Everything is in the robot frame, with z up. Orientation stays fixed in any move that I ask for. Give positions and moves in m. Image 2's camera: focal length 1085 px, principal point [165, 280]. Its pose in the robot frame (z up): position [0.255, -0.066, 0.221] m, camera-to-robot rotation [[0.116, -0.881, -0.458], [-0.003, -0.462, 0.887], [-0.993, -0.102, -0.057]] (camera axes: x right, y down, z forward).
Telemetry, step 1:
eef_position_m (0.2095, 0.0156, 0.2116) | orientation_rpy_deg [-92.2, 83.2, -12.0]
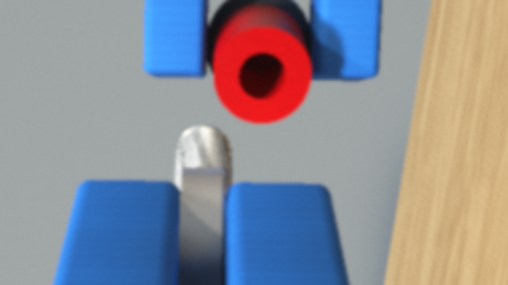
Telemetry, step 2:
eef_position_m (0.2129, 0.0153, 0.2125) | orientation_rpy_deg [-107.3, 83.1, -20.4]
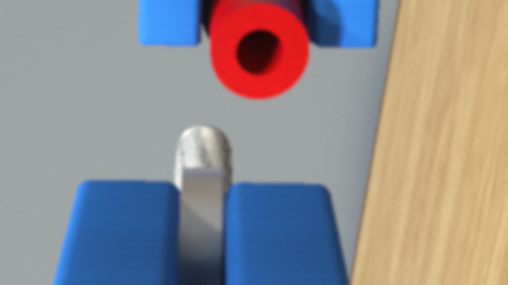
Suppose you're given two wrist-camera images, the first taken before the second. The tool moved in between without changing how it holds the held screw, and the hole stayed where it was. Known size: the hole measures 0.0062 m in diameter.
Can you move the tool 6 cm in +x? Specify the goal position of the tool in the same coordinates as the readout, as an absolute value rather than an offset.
(0.2729, 0.0153, 0.2125)
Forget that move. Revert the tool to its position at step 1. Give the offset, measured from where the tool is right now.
(-0.0034, 0.0003, -0.0009)
